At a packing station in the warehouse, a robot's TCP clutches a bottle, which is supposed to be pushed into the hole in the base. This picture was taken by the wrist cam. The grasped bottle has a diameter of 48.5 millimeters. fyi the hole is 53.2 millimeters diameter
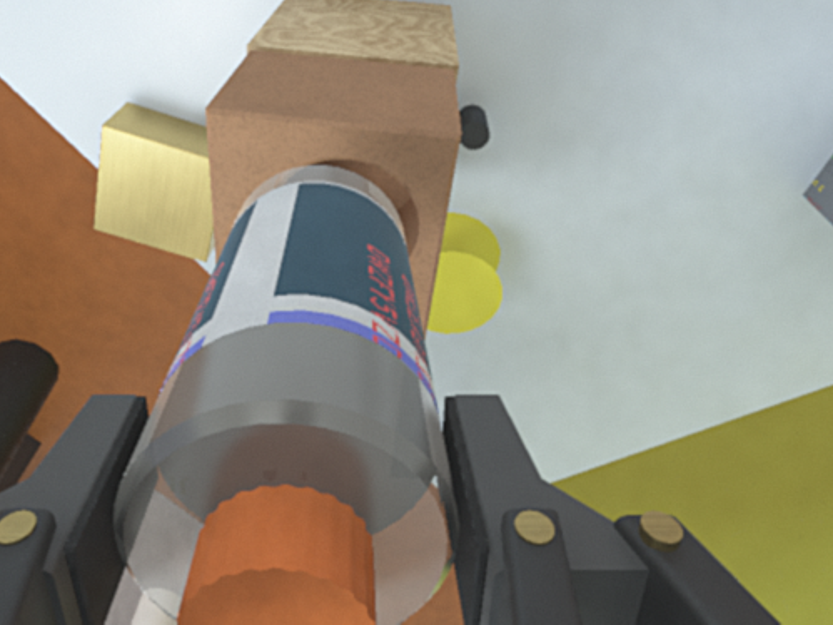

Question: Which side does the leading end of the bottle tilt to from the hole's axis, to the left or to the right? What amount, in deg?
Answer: left, 4 degrees
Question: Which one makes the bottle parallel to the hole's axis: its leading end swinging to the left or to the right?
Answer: right
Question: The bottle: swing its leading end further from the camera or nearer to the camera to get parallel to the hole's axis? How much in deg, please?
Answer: nearer, 10 degrees
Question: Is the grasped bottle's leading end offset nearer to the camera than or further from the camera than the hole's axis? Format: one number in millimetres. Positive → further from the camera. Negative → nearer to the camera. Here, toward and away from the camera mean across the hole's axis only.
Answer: -19.1
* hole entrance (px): (344, 228)
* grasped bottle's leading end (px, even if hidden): (319, 244)
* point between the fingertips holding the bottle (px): (297, 436)
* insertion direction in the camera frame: [0.10, -0.54, 0.84]
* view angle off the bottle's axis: 25 degrees
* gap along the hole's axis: 39.3 mm
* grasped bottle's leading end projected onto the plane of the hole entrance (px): (336, 178)
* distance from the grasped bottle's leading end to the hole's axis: 20.3 mm
